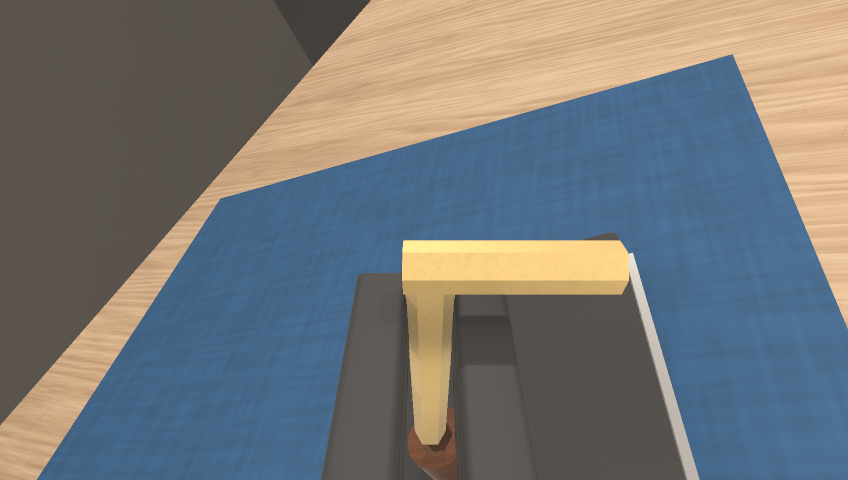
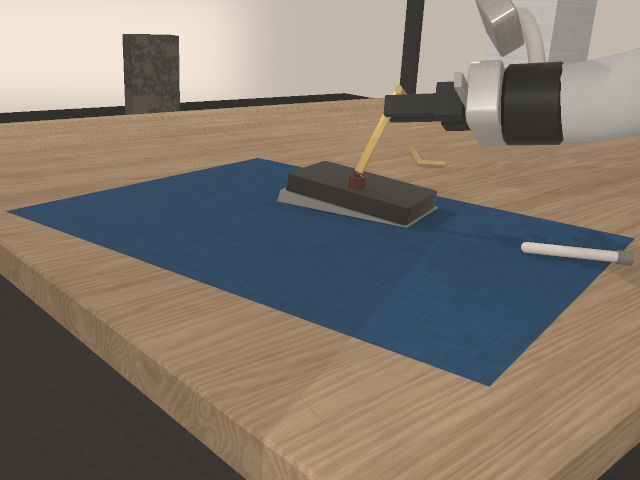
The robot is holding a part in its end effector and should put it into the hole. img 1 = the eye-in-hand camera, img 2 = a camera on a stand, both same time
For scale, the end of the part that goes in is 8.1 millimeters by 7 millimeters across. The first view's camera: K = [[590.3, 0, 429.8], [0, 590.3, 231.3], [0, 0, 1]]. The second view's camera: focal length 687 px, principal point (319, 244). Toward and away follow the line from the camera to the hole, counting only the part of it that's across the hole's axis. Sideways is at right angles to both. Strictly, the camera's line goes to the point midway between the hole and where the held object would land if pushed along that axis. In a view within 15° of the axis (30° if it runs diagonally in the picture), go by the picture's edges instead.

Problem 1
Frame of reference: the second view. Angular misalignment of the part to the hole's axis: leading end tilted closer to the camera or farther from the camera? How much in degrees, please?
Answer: 19° closer

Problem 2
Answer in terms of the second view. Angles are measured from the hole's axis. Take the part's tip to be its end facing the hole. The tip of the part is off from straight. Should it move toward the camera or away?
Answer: away

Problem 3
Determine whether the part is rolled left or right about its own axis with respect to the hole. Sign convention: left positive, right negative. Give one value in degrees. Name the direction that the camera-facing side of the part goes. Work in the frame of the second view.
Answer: +1

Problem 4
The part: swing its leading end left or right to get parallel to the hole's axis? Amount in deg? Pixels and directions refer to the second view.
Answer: 18° right
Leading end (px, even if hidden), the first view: (430, 431)
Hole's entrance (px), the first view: (436, 436)
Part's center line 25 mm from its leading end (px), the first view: (430, 398)
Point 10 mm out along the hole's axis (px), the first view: (420, 420)
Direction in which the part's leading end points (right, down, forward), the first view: [0.00, 0.58, 0.82]
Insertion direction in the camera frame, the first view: [0.41, 0.64, 0.65]
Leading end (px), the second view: (358, 172)
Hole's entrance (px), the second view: (358, 176)
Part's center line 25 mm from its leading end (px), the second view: (371, 147)
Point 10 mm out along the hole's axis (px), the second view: (359, 165)
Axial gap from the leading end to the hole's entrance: 0.003 m
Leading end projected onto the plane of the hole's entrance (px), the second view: (357, 176)
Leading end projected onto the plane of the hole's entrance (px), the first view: (435, 437)
